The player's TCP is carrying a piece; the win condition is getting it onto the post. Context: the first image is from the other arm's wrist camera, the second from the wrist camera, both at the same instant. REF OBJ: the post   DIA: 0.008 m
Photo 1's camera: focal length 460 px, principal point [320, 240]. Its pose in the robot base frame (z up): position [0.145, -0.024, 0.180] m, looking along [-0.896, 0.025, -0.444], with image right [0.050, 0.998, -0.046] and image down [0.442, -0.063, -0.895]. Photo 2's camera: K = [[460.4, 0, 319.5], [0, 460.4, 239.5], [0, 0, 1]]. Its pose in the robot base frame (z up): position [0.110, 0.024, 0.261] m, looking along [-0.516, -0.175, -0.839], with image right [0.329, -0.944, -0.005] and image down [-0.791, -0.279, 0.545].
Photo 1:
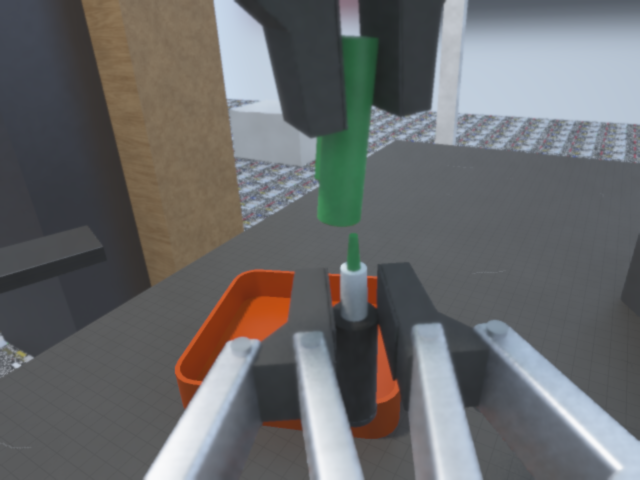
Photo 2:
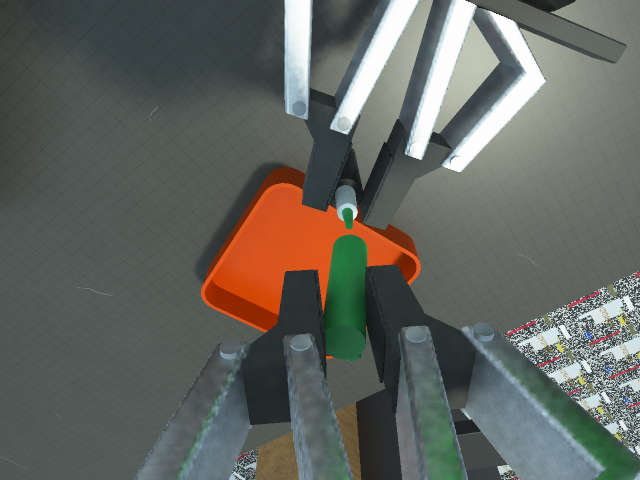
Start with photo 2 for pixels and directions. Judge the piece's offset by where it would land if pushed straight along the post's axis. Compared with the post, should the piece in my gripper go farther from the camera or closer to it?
It should go closer to the camera.

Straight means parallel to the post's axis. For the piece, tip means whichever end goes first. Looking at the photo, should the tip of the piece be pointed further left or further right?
It should be pointed further left.

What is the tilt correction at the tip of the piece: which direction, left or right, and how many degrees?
Left, 6.2°
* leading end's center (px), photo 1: [338, 218]
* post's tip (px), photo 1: [353, 235]
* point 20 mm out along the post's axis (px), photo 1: [352, 162]
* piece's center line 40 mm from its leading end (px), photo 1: [350, 64]
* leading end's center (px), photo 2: [350, 249]
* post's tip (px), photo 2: [349, 226]
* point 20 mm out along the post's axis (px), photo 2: [353, 257]
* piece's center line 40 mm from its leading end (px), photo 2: [343, 326]
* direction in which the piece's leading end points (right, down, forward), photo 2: [0.10, -0.51, 0.85]
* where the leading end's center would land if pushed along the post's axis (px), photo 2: [349, 247]
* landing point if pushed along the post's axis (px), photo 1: [338, 222]
